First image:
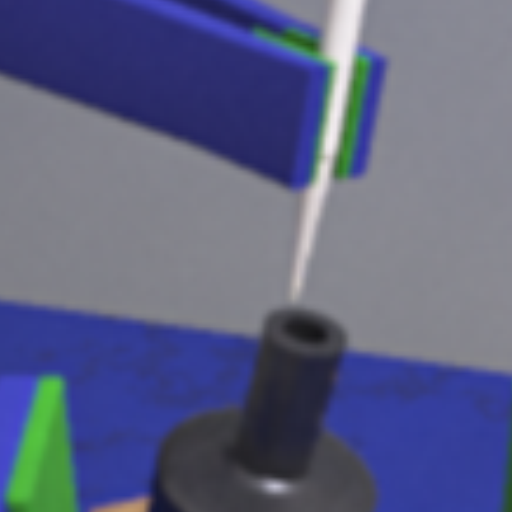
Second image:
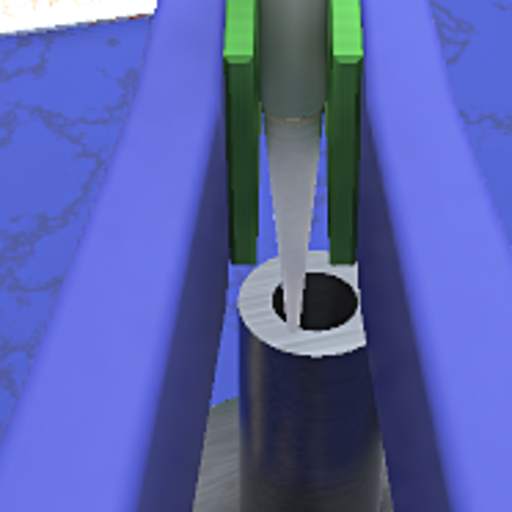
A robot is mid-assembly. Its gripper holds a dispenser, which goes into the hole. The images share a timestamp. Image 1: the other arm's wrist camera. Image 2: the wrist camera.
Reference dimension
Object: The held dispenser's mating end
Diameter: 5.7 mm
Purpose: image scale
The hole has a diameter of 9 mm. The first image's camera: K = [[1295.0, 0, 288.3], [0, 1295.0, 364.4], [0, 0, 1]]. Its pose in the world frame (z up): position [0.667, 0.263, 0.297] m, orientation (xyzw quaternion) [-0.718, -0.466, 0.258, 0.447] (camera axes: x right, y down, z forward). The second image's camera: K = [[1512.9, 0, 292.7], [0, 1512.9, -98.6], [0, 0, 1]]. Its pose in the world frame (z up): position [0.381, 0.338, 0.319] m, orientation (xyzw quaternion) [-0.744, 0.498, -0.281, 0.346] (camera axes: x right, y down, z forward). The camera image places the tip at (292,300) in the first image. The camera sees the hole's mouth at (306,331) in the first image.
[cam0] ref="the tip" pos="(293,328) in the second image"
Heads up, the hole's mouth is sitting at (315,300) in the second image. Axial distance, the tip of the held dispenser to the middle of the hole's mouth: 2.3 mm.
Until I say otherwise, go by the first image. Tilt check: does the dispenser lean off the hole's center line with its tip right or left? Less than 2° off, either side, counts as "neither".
Right

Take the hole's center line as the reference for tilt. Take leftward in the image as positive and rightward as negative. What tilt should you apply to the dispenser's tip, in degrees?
4°

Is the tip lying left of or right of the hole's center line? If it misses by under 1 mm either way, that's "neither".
Left

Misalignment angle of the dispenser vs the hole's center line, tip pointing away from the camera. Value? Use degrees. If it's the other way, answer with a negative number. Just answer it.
-4

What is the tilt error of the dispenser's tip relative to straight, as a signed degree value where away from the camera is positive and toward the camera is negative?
-4°

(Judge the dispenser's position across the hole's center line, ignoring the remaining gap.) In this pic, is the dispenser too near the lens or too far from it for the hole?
Too far
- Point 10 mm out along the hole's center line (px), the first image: (318,284)
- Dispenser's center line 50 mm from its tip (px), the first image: (338,34)
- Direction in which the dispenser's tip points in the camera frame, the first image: [-0.16, 0.87, 0.47]
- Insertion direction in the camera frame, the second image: [-0.02, 0.89, 0.45]
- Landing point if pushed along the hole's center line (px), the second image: (292,346)
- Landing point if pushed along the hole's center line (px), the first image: (289,310)

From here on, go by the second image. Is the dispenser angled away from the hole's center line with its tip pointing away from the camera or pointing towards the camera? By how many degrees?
Away, 6°

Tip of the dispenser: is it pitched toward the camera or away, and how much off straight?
Away, 6°

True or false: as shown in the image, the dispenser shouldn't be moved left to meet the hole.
True

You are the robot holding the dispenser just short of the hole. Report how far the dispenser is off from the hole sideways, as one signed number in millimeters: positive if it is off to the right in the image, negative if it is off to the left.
-2.2 mm
